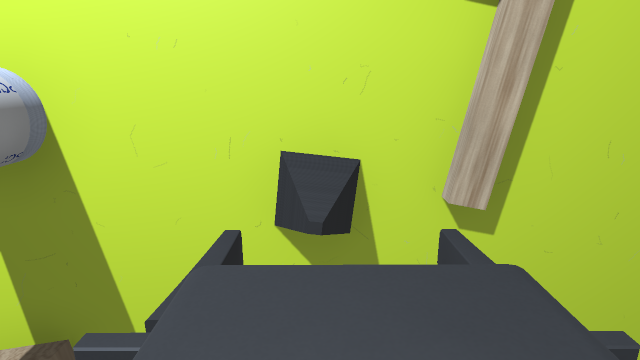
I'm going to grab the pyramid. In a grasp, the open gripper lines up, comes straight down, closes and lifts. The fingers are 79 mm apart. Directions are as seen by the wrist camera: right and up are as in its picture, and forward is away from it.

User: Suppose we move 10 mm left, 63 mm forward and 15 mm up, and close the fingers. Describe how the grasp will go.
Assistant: It's held firmly, and lifts cleanly.

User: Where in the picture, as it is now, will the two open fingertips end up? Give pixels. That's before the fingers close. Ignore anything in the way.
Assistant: (247, 201) and (385, 200)
